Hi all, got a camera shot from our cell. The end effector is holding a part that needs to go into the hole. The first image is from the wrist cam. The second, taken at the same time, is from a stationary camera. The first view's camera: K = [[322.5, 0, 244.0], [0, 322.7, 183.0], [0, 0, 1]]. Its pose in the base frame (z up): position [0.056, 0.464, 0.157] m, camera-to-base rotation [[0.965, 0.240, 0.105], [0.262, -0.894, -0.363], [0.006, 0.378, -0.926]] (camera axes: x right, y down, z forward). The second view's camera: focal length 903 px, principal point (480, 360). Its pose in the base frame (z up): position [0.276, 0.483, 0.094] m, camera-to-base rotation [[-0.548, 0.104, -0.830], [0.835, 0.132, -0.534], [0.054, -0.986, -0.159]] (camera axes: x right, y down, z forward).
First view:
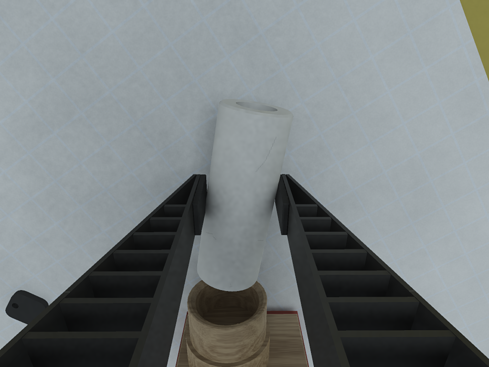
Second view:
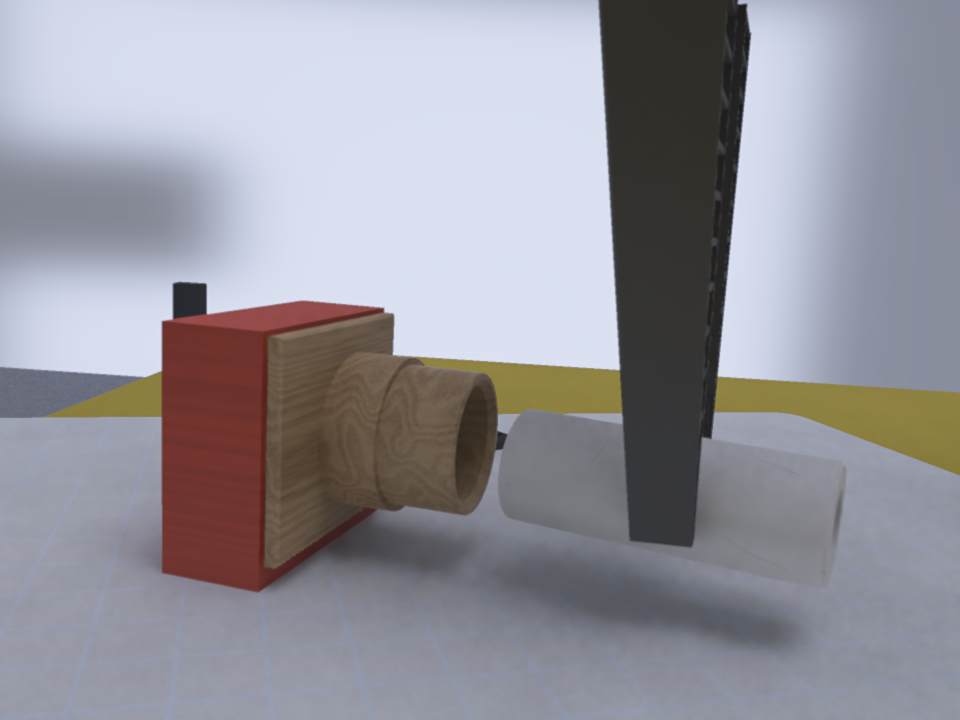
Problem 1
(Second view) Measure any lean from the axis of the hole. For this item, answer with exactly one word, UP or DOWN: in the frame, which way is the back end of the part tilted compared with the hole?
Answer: DOWN

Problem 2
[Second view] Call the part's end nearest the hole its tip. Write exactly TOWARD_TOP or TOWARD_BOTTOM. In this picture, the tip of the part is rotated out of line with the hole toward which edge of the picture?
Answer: TOWARD_TOP

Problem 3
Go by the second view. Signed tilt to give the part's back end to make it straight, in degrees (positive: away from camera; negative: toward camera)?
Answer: +9°

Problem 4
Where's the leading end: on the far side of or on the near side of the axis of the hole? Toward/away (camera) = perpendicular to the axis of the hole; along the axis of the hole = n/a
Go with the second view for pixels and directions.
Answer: far side

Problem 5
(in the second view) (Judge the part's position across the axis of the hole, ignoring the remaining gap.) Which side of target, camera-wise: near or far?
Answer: Far.

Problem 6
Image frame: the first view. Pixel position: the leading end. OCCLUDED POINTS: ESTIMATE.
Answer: (227, 270)

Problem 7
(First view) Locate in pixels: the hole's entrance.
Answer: (227, 297)

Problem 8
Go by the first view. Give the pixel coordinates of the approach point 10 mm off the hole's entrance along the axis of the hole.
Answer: (227, 280)

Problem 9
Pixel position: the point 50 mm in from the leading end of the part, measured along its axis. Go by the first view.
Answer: (244, 172)

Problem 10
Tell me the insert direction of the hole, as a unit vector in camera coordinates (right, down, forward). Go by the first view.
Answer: [0.00, 0.93, 0.38]

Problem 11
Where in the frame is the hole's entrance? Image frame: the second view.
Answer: (477, 443)

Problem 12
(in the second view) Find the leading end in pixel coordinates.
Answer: (522, 463)

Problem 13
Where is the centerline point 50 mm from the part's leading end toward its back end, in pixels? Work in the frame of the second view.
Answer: (712, 501)

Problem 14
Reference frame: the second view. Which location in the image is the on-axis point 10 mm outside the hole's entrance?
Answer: (512, 448)

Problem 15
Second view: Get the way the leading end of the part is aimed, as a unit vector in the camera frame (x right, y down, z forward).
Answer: [-0.88, -0.13, 0.45]

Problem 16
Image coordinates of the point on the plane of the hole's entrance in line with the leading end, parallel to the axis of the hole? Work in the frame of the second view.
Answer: (476, 457)

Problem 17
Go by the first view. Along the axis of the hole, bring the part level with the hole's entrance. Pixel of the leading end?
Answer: (228, 291)

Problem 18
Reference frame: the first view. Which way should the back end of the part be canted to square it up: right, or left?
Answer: It should be canted left.
